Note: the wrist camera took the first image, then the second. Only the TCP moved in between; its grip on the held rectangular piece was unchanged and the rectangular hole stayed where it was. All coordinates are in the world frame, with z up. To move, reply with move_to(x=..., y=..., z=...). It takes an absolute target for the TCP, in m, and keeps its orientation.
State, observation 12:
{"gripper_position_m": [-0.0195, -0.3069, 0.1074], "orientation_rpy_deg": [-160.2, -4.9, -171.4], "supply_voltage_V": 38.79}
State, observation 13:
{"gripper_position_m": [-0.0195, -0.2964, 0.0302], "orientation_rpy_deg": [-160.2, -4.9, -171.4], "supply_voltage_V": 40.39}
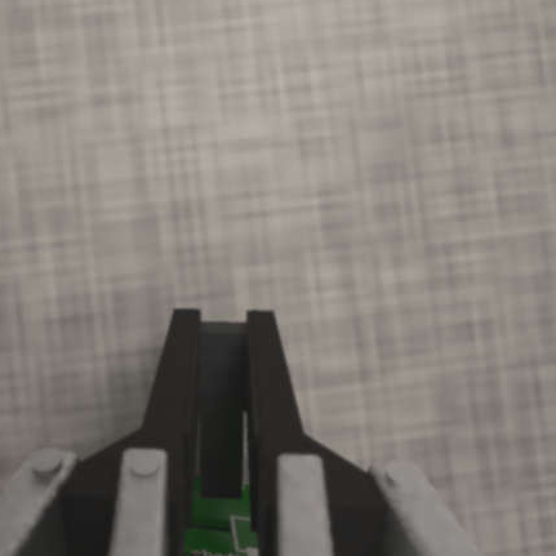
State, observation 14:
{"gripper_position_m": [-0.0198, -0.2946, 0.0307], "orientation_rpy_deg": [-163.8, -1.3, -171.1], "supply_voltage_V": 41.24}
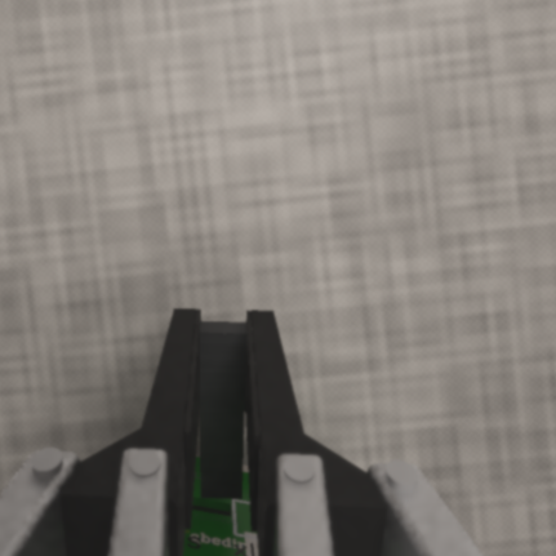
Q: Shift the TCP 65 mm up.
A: move_to(x=-0.0198, y=-0.2946, z=0.0957)
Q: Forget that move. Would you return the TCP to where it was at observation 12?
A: move_to(x=-0.0195, y=-0.3069, z=0.1074)
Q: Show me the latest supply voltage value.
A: 41.24 V
